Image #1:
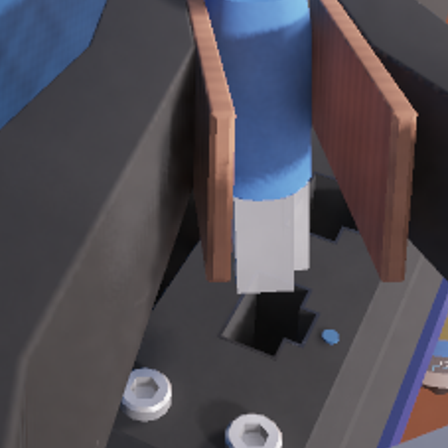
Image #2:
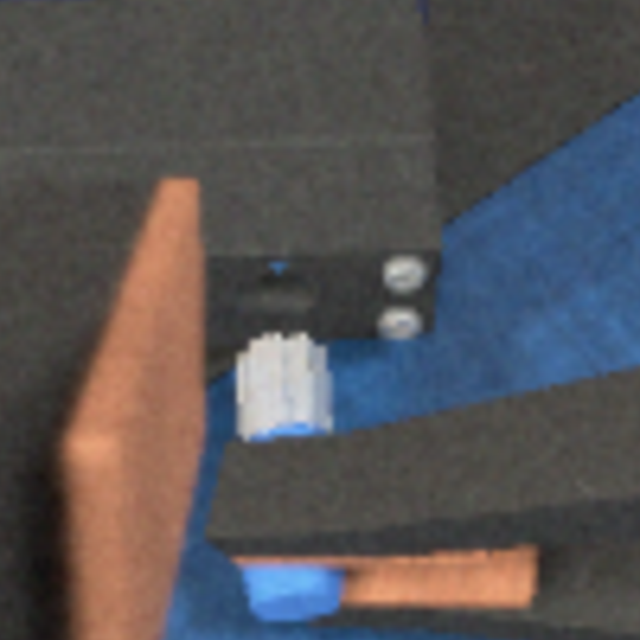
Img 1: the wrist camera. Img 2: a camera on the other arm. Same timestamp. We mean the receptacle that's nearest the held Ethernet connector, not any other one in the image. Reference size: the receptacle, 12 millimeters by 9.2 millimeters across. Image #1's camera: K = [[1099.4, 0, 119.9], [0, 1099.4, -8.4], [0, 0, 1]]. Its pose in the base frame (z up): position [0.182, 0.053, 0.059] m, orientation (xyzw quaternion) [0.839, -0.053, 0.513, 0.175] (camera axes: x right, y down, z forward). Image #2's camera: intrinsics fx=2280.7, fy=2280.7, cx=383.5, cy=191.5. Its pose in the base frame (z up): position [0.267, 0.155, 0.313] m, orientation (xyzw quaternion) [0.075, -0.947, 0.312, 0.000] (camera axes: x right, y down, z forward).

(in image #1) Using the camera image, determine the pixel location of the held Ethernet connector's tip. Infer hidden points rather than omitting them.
[260, 259]
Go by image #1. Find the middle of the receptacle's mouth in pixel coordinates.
[266, 312]
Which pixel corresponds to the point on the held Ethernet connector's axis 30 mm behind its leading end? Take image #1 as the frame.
[256, 53]
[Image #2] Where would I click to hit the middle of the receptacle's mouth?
[278, 297]
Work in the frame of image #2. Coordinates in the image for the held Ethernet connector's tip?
[281, 351]
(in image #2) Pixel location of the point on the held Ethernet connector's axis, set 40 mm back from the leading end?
[296, 606]
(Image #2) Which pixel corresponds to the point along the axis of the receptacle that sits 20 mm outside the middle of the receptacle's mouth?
[285, 412]
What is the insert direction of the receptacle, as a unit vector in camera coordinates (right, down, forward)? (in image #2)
[-0.08, -0.81, 0.59]
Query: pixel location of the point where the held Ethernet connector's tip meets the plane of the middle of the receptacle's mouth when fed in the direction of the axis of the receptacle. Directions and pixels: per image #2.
[278, 301]
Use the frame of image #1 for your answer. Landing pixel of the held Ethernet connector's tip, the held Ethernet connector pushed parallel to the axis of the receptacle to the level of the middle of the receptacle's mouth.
[256, 309]
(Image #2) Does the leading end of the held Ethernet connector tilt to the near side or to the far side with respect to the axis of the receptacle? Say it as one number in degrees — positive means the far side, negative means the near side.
-4
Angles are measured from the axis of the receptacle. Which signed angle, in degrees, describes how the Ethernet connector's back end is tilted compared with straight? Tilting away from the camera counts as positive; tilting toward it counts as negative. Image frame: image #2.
+4°
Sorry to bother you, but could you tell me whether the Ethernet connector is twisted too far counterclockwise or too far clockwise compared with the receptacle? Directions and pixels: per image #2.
Counterclockwise
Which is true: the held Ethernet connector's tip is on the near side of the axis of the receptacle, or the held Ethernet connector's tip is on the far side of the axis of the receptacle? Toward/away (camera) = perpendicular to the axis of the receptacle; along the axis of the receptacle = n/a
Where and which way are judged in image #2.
Far side
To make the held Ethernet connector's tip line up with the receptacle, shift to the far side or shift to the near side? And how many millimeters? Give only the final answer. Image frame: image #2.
Near side, 1.3 mm
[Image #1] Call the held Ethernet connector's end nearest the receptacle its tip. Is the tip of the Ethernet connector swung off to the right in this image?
Yes.
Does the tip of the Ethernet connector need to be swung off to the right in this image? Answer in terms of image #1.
No.
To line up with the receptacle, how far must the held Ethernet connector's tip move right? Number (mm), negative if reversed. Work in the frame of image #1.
1.2
